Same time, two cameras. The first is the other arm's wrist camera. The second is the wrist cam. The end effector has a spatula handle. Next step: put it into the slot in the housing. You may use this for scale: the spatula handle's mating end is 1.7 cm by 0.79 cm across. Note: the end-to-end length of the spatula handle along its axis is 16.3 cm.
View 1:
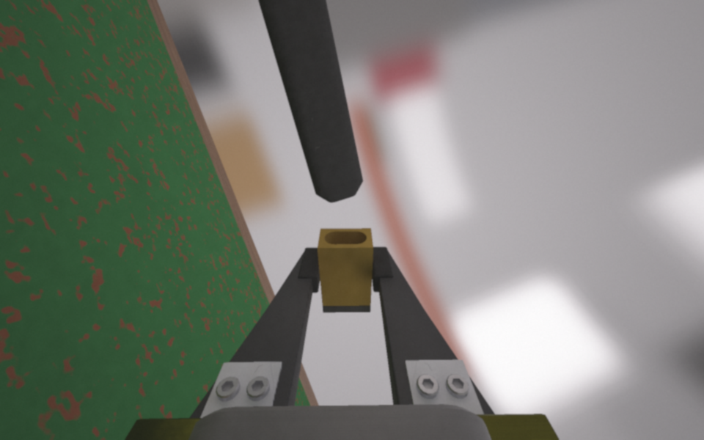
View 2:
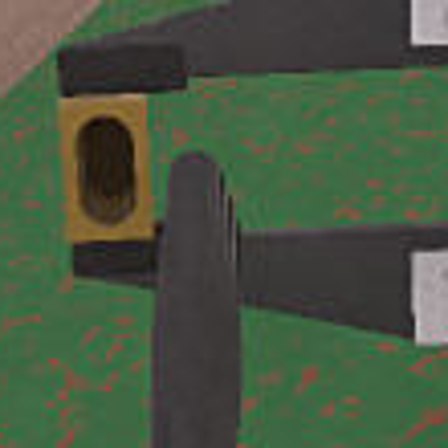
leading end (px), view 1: x=342, y=197
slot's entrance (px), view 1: x=345, y=237
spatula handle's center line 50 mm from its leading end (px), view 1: x=299, y=28
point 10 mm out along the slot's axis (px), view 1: x=345, y=218
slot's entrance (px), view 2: x=106, y=171
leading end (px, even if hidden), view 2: x=205, y=192
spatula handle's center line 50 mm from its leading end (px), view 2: x=198, y=329
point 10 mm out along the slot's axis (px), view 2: x=105, y=178
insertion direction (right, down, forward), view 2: [-0.04, -0.26, 0.96]
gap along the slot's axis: 28.6 mm
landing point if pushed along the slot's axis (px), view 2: x=198, y=169
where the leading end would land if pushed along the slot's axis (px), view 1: x=343, y=260
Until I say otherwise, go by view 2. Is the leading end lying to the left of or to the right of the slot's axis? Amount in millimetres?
right, 15.8 mm
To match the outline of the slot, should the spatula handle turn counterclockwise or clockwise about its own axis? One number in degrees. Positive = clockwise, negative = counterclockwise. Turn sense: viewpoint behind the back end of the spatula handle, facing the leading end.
16.3
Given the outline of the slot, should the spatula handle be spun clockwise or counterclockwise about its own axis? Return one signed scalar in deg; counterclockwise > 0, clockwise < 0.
-16.3
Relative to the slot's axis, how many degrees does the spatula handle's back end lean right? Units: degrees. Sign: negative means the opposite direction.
-3.4
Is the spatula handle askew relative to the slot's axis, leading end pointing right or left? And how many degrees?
right, 3.4°
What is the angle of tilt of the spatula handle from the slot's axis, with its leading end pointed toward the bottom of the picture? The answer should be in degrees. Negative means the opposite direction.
-12.0
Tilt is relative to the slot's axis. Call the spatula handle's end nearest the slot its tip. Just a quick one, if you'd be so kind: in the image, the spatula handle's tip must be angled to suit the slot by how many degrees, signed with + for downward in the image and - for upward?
+12.0°
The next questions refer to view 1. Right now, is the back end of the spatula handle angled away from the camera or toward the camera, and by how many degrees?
Away from the camera, 4.3 degrees
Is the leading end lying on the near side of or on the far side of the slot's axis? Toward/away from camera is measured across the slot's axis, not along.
near side
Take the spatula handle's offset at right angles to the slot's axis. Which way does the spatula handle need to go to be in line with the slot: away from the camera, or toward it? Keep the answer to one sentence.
It needs to go away from the camera.
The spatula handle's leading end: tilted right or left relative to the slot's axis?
right
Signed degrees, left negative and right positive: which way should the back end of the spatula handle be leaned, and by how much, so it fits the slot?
+11.7°
